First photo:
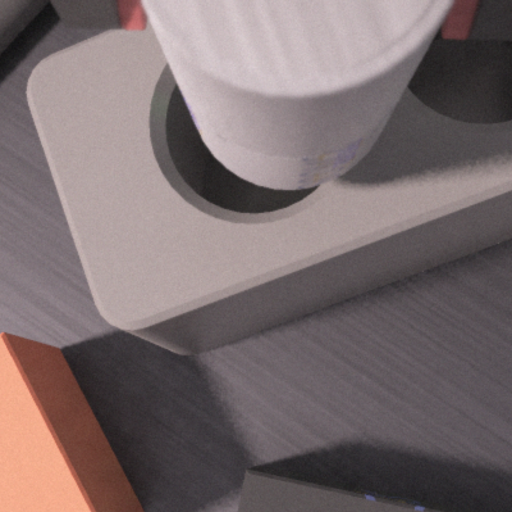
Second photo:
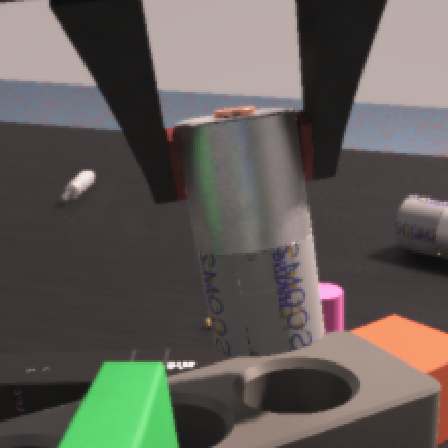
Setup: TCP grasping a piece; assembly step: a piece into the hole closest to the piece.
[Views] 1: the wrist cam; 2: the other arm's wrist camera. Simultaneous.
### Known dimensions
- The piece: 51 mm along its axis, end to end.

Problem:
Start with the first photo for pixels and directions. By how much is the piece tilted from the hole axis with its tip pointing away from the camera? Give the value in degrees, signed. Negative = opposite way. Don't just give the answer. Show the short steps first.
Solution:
Tip at [290, 87]
20 mm back along its center line: [292, 39]
If it were straight, that would be at [275, 15]
The difference has a component of 27.0 px towards the camera
At about 9.08 px/mm, that's 27.0 / 9.08 = 3.0 mm
Its rear end leans asin(3.0 / 20) = 9° that way, so its tip points away from the camera
Answer: 9
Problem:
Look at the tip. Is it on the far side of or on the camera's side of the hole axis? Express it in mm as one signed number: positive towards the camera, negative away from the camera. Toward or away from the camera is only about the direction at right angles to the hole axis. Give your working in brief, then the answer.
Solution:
The first photo: tip at [290, 87], hole at [254, 116]
The second photo: tip at [269, 339], hole at [296, 384]
Let g be the gap along the axis, d the offset away from the first photo's camera, and s the offset to the right in the first photo
s ≈ 5.6 mm
In the first photo it looks 1.8 mm out along the axis: 0.36 g + 0.93 d - 0.06 s = 1.8
In the second photo it looks 10.7 mm out along the axis: 0.89 g - 0.4 d - 0.2 s = 10.7
Solving: g = 12.2 mm, d = -2.4 mm
Answer: 2.4
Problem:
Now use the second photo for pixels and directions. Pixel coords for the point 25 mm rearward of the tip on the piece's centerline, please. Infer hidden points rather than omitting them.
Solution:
[253, 233]
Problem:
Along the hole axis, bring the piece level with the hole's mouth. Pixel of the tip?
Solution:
[271, 385]
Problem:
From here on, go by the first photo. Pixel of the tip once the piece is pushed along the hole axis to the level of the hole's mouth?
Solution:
[296, 120]
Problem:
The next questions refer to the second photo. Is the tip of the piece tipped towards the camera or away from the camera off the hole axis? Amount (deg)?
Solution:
6° towards
